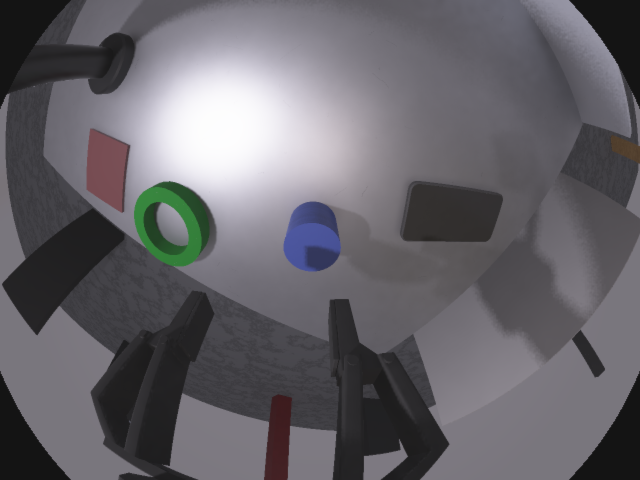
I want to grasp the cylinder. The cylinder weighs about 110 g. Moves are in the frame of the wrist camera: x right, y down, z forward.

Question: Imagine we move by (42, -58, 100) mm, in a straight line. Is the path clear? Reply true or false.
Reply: false

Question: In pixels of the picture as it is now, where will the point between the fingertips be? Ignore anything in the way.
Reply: (331, 220)

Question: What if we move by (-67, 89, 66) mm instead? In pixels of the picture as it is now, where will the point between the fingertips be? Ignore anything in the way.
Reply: (224, 364)

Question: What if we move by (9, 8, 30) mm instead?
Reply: (289, 306)

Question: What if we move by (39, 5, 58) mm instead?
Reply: (330, 293)

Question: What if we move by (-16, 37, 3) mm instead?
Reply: (247, 359)

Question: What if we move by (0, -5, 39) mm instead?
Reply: (278, 285)

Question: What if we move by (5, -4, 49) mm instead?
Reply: (287, 284)

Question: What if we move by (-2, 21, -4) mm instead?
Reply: (262, 344)

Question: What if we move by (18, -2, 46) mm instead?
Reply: (303, 287)
